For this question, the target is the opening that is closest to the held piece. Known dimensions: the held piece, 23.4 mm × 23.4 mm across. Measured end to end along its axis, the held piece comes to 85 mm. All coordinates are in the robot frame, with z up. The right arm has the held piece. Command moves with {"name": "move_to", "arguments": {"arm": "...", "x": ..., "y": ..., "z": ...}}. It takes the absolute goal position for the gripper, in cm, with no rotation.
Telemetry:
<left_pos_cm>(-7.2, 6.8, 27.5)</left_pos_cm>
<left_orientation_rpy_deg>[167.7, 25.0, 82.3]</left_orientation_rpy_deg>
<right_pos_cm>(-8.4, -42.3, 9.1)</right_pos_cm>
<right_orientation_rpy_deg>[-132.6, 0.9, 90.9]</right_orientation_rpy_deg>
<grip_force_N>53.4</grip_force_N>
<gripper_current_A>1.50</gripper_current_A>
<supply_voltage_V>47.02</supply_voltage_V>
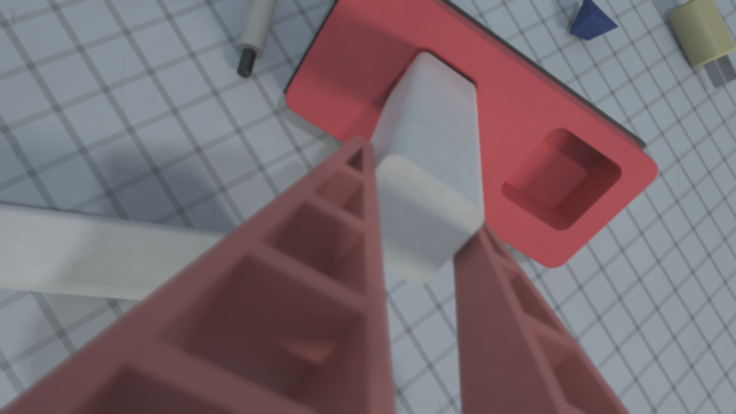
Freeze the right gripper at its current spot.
{"name": "move_to", "arguments": {"arm": "right", "x": -8.4, "y": -42.3, "z": 9.1}}
